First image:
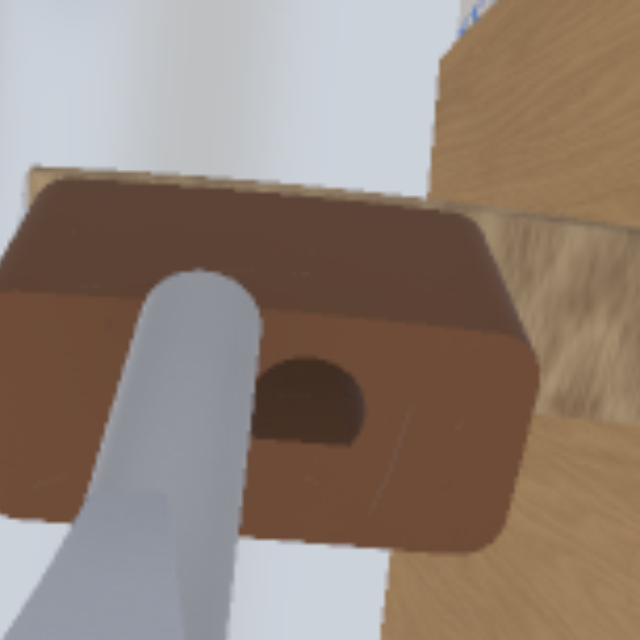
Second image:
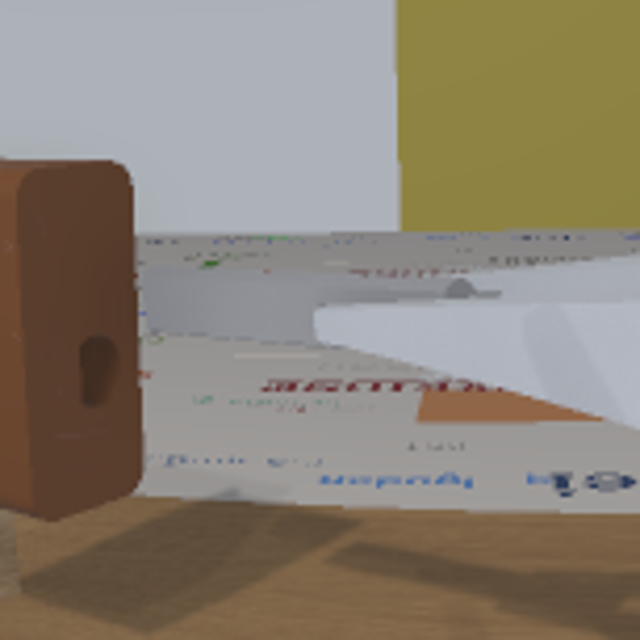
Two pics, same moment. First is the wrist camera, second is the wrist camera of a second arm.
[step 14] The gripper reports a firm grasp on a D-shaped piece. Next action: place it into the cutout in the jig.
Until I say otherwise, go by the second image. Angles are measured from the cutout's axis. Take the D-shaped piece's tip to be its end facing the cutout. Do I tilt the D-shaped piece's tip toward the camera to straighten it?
Yes.
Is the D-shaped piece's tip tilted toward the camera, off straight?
No.
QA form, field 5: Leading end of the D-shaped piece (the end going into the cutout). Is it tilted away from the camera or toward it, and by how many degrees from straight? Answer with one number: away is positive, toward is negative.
3°
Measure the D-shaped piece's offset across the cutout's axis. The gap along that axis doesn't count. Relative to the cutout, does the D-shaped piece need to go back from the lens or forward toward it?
Forward toward the lens, 11 mm.
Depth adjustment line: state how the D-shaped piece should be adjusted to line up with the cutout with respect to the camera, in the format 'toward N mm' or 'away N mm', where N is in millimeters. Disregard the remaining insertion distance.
toward 11 mm
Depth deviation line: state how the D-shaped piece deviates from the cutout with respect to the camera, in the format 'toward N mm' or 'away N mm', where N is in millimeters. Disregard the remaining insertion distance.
away 11 mm
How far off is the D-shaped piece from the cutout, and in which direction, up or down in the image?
19 mm up
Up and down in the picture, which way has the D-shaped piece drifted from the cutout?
Up
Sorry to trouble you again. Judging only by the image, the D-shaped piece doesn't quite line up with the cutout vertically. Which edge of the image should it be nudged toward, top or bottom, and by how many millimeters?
Bottom, 19 mm
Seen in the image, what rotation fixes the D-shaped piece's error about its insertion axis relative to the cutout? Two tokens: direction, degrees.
clockwise 5
